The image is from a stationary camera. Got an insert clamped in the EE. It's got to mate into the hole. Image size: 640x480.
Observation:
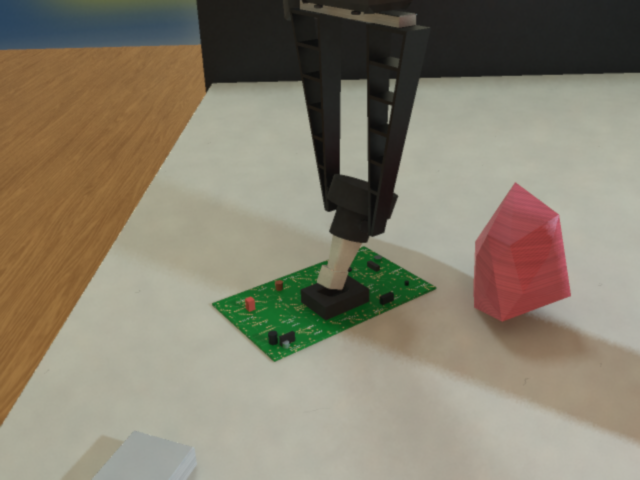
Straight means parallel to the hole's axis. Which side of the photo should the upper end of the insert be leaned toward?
The left.
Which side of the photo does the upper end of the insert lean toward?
The right.
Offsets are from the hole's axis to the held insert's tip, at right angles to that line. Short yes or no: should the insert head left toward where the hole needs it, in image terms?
No
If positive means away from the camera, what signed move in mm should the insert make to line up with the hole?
+1.9 mm
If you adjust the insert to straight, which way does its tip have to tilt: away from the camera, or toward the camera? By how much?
Away from the camera, 14 degrees
